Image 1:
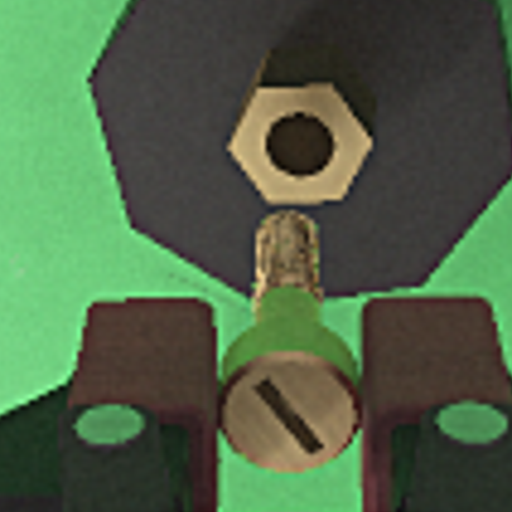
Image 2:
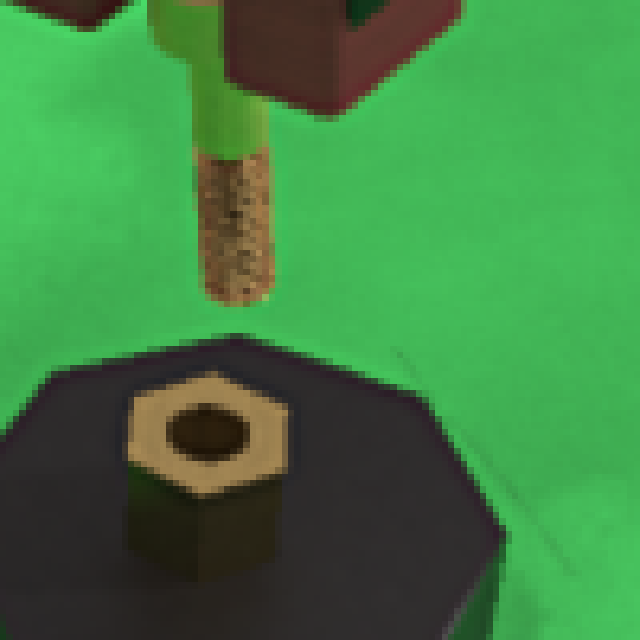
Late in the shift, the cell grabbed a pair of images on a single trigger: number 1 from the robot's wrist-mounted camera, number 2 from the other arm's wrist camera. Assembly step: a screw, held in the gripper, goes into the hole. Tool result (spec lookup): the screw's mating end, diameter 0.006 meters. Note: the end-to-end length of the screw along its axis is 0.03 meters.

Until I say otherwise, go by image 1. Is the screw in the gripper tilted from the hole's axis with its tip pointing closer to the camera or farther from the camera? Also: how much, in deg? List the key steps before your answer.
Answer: Tip at (286, 237)
30 mm back along its center line: (289, 416)
If it were straight, that would be at (253, 421)
The difference has a component of 10.5 px closer to the camera
At about 10.51 px/mm, that's 10.5 / 10.51 = 1.0 mm
Its rear end leans asin(1.0 / 30) = 2° that way, so its tip points farther from the camera
=> 2° farther

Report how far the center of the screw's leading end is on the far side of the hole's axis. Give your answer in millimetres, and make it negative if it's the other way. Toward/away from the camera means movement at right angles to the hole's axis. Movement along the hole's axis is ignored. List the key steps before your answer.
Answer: Image 1: tip at (286, 237), hole at (299, 145)
Image 2: tip at (238, 285), hole at (207, 433)
Let g be the gap along the axis, d the offset away from image 1's camera, and s the offset to the right in image 1
s ≈ 0.4 mm
In image 1 it looks 8.7 mm out along the axis: 0.43 g + 0.9 d = 8.7
In image 2 it looks 11.9 mm out along the axis: 0.73 g + 0.48 d + 0.48 s = 11.9
Solving: g = 14.1 mm, d = 2.9 mm
=> 2.9
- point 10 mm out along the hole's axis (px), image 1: (291, 190)
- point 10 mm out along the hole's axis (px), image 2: (213, 342)
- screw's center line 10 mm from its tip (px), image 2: (233, 184)
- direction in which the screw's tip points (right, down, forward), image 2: [0.12, 0.76, 0.64]
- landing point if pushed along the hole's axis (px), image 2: (229, 415)
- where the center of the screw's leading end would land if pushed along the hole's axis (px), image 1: (299, 170)
